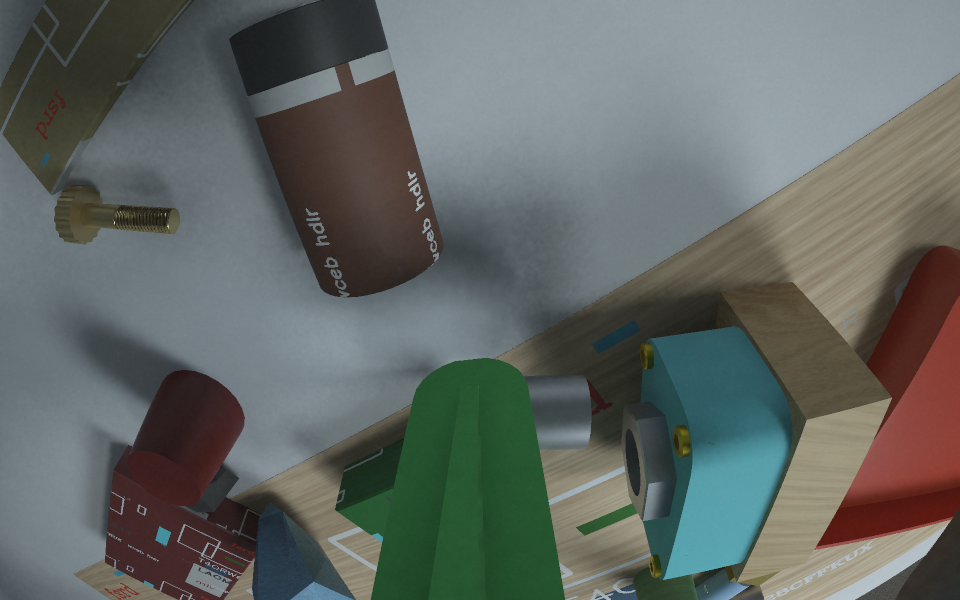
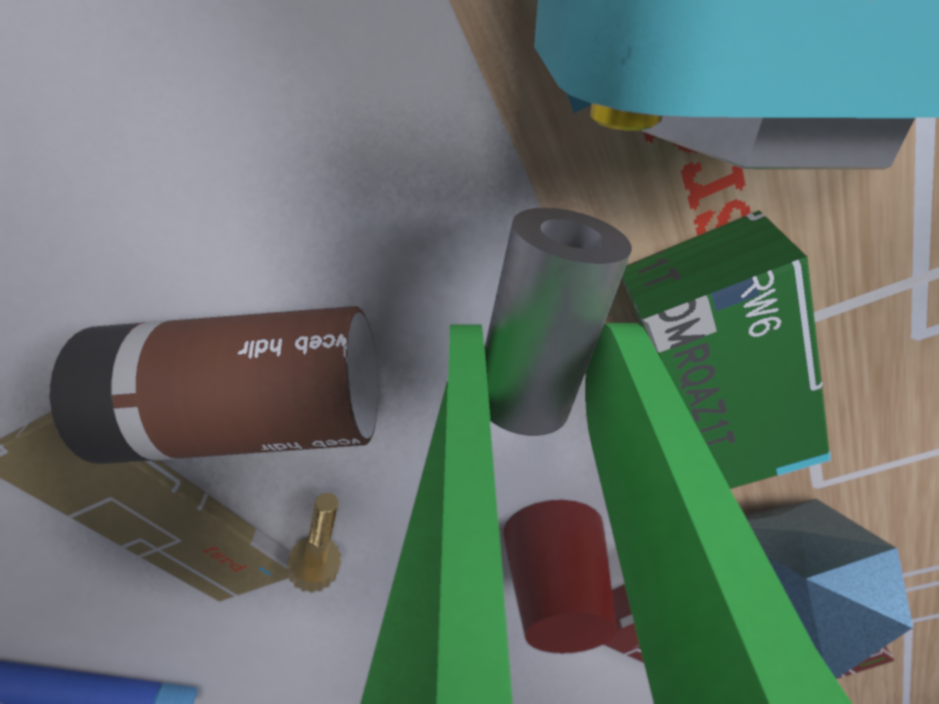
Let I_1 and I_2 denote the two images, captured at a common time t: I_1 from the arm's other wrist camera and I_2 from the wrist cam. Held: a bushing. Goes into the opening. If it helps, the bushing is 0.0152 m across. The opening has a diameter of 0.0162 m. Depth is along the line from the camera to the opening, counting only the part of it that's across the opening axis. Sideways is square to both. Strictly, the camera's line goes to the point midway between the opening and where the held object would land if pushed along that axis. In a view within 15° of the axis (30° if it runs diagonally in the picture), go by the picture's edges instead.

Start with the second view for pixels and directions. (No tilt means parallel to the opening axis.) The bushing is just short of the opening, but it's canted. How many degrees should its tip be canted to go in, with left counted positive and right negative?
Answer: +8°
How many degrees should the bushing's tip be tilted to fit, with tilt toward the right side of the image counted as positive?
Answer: -8°
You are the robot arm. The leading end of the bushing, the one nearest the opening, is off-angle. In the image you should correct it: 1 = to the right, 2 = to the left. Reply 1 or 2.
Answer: 2
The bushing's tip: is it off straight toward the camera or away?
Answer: Away, by 4°.
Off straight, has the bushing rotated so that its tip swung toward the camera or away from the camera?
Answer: Away from the camera
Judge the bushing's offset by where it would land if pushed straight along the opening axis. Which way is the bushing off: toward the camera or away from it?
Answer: Toward the camera, 9.0 mm.
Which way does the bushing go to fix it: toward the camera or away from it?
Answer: Away from the camera, 9.0 mm.
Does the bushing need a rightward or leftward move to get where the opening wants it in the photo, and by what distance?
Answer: Rightward, 18.4 mm
